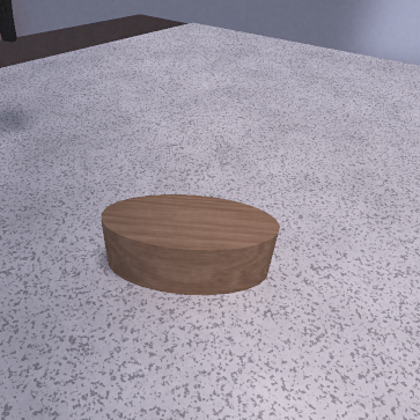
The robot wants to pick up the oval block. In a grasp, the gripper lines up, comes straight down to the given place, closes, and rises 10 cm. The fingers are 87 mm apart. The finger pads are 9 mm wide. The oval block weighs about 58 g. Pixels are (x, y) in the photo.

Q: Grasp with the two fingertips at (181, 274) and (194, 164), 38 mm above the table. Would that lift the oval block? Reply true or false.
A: false
